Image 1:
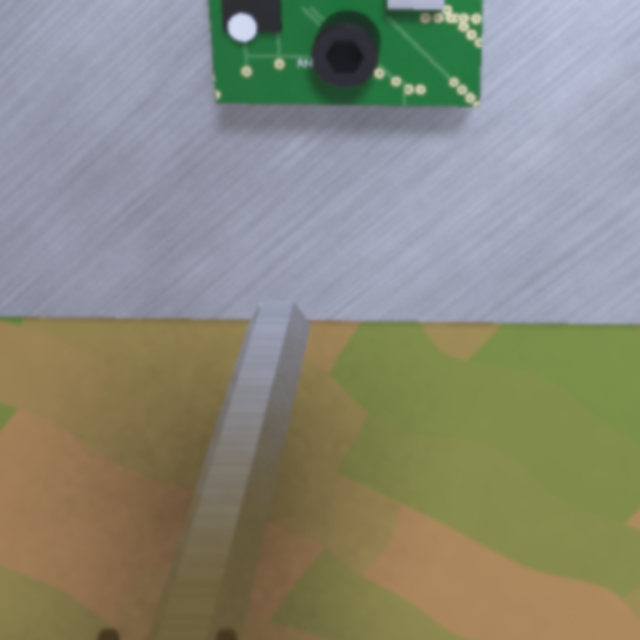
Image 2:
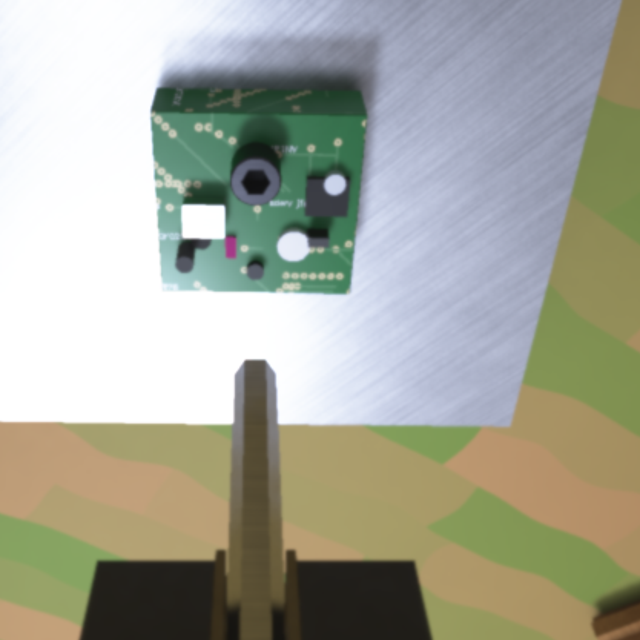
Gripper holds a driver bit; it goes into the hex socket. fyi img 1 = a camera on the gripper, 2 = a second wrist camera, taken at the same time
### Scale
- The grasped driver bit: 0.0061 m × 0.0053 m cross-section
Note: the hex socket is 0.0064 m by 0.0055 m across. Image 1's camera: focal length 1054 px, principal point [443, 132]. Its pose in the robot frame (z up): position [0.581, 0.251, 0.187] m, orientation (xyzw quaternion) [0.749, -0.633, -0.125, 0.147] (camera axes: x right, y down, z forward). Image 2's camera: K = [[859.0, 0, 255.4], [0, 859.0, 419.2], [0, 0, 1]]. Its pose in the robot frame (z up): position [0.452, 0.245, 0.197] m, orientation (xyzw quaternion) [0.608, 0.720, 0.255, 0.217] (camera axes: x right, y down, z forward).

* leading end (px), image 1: [280, 322]
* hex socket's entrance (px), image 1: [344, 56]
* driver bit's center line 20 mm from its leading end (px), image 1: [243, 458]
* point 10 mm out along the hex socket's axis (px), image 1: [338, 77]
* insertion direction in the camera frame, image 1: [0.00, -0.38, 0.93]
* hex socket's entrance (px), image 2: [255, 182]
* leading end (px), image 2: [255, 372]
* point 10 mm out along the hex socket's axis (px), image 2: [255, 203]
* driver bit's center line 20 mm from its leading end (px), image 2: [255, 467]
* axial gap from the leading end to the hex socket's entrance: 72.4 mm
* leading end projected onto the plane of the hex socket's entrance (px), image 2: [256, 166]
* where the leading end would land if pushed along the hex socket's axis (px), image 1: [344, 77]
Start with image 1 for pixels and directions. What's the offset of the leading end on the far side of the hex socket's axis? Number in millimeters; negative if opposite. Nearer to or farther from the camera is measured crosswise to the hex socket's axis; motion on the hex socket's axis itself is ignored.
3.4
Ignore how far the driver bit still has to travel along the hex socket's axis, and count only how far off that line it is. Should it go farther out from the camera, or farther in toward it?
Farther in toward the camera, 3.4 mm.
